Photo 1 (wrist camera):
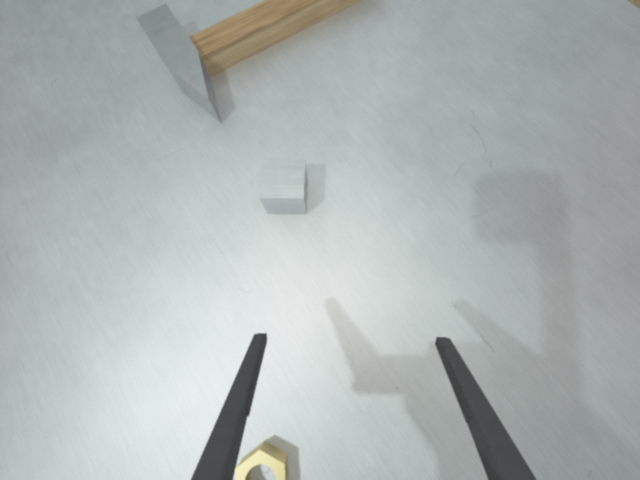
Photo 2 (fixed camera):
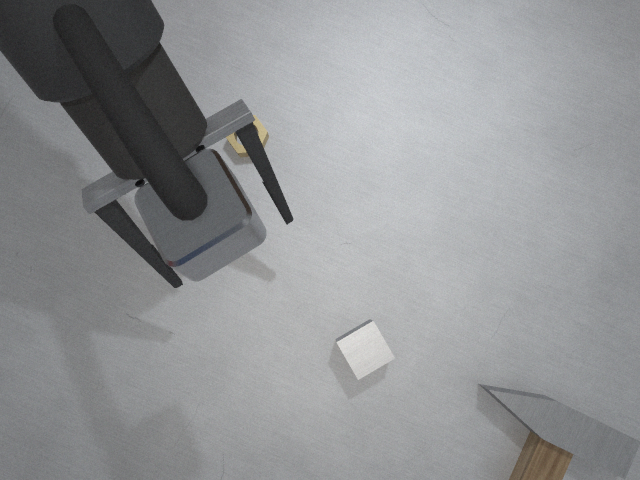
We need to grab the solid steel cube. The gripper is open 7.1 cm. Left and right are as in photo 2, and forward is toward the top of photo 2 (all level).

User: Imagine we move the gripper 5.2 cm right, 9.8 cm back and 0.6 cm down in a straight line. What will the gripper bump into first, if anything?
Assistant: Nothing
